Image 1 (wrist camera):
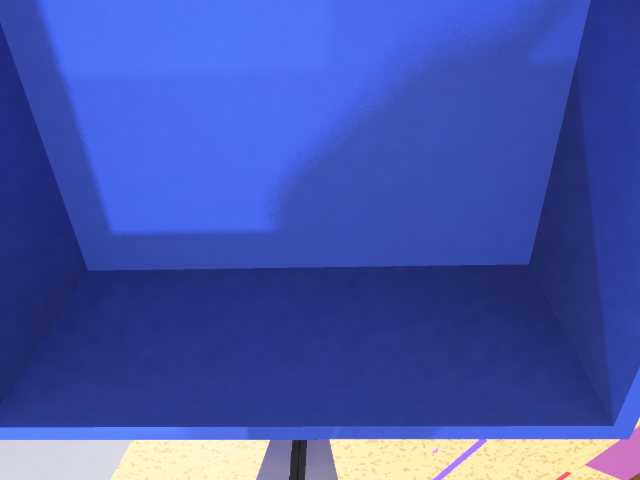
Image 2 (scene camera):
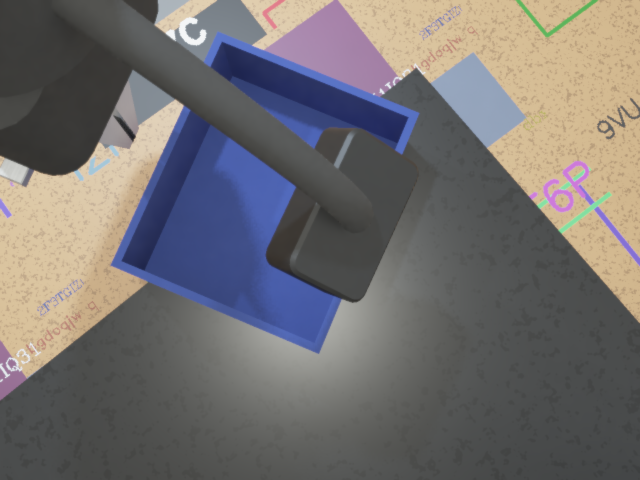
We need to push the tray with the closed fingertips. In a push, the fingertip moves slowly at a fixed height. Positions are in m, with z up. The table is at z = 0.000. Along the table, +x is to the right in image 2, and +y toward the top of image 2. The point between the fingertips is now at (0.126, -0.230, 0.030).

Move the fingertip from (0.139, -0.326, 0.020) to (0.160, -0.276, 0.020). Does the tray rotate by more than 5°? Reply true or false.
true
